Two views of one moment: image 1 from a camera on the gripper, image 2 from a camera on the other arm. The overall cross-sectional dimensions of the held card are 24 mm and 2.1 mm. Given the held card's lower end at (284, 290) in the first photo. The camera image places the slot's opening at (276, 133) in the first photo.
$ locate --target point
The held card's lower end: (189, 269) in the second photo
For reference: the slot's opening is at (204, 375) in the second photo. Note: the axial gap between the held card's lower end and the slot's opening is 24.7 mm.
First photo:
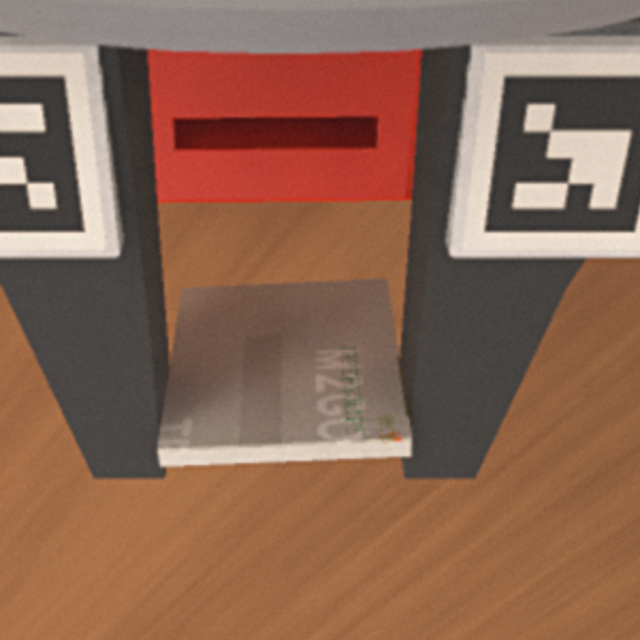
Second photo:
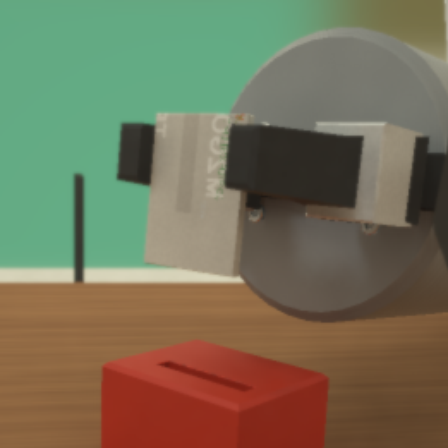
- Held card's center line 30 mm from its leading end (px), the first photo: (284, 441)
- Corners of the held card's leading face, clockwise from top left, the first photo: (181, 287), (387, 277), (387, 293), (183, 303)
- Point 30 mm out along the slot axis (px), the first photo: (280, 266)
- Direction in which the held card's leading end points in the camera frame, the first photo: [0.00, -0.65, 0.76]
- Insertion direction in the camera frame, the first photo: [-0.02, -0.73, 0.68]
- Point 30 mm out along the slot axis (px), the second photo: (209, 241)
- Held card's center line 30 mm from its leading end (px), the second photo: (202, 124)
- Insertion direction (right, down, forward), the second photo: [-0.04, 0.97, 0.23]
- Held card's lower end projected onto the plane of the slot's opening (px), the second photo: (185, 382)
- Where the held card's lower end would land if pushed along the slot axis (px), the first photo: (280, 182)

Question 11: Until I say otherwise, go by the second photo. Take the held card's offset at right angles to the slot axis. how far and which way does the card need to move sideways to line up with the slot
4 mm right

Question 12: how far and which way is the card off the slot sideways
4 mm left

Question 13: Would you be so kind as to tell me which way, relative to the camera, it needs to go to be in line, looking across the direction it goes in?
Away from the camera

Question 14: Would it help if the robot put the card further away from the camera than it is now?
Yes

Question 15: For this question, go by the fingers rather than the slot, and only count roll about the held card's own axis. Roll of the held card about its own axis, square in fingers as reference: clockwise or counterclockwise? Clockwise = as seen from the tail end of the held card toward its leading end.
Counterclockwise

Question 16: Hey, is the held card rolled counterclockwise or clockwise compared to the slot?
Counterclockwise

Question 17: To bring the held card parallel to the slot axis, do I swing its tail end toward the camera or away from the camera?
Toward

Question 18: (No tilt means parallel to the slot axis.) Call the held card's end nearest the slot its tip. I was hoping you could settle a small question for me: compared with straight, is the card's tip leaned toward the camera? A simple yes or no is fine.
Yes

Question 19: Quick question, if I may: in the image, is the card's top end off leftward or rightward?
It is off 3.3° rightward.
